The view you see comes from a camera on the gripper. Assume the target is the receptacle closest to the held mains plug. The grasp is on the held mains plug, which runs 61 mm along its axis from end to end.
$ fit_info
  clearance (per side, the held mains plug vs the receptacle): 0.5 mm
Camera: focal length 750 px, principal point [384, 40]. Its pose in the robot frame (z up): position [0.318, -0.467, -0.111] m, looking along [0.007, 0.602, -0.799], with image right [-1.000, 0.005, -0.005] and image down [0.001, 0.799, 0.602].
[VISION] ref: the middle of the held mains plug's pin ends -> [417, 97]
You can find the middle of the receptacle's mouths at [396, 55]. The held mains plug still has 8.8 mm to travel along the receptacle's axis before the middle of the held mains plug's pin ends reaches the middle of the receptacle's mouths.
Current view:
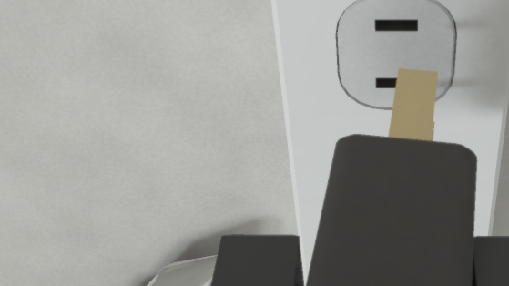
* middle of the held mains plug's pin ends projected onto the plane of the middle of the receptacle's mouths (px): [415, 63]
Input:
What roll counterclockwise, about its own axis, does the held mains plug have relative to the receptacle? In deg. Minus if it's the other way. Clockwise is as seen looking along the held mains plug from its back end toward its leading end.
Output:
-0.4
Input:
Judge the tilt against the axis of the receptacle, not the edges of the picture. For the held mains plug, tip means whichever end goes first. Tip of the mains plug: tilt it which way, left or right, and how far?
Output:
7.2° to the left
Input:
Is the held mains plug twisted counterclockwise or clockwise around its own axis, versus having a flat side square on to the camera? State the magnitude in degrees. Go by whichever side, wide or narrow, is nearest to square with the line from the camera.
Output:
counterclockwise, 3.2°
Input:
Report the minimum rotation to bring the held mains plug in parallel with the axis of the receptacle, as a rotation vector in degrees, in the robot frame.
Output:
[8, -7, 0]
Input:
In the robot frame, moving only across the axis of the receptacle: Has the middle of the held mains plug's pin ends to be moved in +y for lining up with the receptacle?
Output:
no
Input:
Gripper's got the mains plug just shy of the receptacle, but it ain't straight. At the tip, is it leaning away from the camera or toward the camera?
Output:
Toward
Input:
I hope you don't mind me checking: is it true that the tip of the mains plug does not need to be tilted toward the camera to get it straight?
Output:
Yes
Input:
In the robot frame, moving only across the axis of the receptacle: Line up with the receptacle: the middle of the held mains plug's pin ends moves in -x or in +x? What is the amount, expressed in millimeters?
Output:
+x, 3.5 mm
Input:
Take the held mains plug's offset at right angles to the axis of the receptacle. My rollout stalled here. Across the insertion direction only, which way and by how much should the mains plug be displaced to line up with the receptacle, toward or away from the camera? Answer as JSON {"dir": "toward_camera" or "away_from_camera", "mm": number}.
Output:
{"dir": "toward_camera", "mm": 2.1}
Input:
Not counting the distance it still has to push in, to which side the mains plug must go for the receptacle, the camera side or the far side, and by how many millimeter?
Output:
To the camera side, 2.1 mm.
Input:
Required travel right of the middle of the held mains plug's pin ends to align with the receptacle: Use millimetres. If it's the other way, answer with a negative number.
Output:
-3.4
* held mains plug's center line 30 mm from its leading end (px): [397, 261]
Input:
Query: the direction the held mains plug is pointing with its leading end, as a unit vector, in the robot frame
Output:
[-0.12, -0.14, -0.98]
